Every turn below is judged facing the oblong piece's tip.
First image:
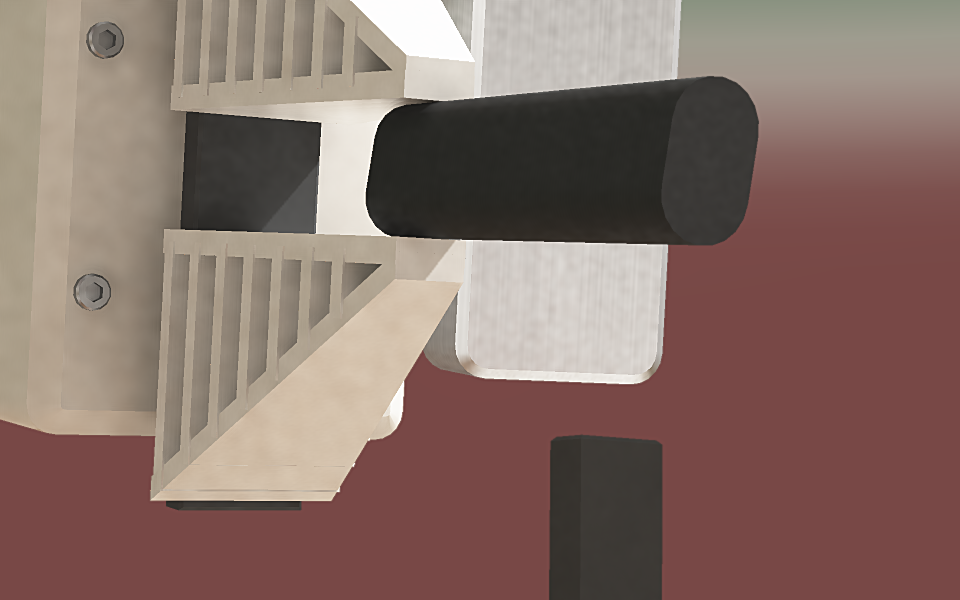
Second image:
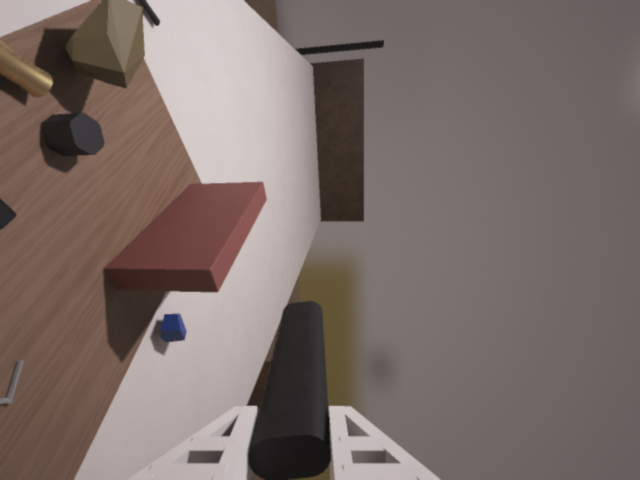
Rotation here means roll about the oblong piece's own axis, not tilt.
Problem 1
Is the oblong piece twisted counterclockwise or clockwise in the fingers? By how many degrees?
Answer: Clockwise, 7 deg
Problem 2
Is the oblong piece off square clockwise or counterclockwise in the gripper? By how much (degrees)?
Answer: Clockwise, 7 deg
